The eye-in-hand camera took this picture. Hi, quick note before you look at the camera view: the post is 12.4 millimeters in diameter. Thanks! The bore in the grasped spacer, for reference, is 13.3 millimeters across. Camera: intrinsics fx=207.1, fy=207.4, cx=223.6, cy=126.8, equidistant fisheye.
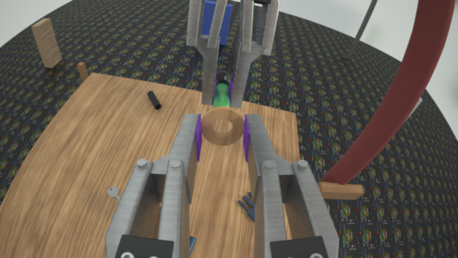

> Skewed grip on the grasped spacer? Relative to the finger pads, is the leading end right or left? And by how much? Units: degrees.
Can't tell exactly from this view: somewhere between 23° left and 12° right. A closer look or another angle would help.
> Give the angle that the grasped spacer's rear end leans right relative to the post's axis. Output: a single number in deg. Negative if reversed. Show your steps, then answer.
Leading end at [222, 124]
10 mm back along its center line: [222, 133]
If it were straight, that would be at [222, 133]
The difference has a component of 0.0 px right
At about 1.67 px/mm, that's 0.0 / 1.67 = 0.0 mm
Its rear end leans asin(0.0 / 10) = 0° that way
So: 0
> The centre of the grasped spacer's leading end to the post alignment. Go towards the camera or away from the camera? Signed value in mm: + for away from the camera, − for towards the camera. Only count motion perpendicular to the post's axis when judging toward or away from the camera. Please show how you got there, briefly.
Leading end at [222, 124], post at [221, 111]
Gap along the axis ≈ 21.7 mm
Pushed straight on, it lands at [222, 109]
Its miss has a component of 2.0 px towards the camera
Scale that way ≈ 1.21 px/mm
Offset = 2.0 / 1.21 = 1.7 mm
So: 1.7
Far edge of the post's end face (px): [221, 116]
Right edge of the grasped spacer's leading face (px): [243, 125]
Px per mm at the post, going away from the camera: 1.2
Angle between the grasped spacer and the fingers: 0°
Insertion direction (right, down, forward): [0.00, -0.53, 0.85]
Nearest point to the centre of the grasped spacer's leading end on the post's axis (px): [221, 127]
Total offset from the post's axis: 1.9 mm
